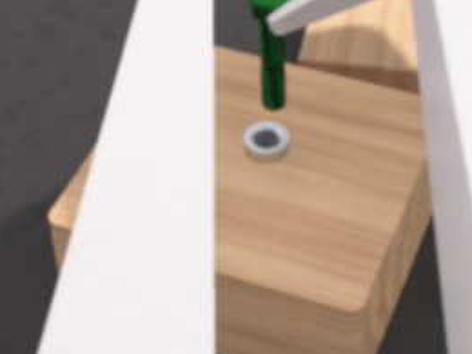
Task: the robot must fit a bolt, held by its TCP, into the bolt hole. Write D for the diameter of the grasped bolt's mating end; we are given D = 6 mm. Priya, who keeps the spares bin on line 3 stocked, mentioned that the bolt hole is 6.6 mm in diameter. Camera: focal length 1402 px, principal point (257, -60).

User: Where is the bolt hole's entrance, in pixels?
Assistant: (266, 137)

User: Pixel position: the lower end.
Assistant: (274, 103)

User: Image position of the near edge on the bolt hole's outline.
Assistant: (266, 146)

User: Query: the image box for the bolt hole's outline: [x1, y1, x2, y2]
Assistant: [252, 127, 280, 146]

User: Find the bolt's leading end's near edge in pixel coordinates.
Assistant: (274, 112)

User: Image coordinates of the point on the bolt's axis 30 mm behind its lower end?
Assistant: (270, 6)

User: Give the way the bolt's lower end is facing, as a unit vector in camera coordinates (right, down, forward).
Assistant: [0.03, 0.81, 0.59]

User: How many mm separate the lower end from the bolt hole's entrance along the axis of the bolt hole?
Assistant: 10.1 mm

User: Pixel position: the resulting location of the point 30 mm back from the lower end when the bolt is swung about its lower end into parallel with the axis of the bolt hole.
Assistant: (270, 6)

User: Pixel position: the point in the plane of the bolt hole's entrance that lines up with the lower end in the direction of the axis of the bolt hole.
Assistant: (274, 134)

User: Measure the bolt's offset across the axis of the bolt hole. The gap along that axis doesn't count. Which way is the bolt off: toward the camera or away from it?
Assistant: Away from the camera, 1.0 mm.

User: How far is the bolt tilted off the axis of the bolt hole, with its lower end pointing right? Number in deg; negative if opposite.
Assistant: 0

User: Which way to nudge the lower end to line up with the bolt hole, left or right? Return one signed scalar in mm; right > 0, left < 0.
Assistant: -2.1

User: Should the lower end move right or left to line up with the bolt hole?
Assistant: left
